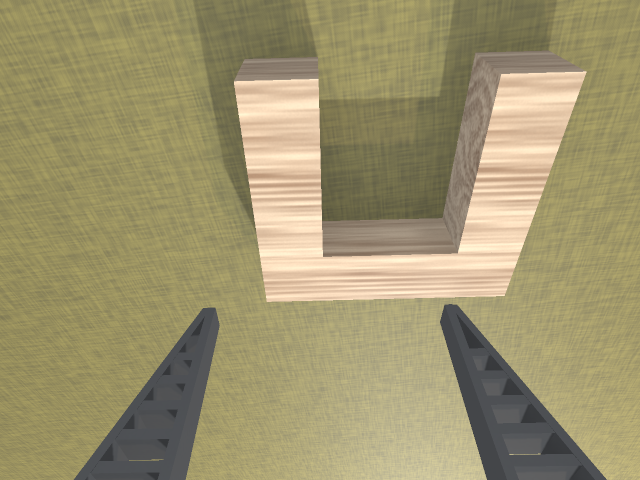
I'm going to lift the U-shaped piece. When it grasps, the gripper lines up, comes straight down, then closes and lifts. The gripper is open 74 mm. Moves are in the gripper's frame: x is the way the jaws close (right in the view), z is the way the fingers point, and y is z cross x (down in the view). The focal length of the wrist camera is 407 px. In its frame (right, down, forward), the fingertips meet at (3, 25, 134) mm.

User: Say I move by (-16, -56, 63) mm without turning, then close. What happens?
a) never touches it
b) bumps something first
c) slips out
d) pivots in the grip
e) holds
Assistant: e

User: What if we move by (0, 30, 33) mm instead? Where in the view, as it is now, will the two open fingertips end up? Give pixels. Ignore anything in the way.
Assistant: (242, 303) and (411, 301)

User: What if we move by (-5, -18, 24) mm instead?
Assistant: (207, 229) and (418, 226)
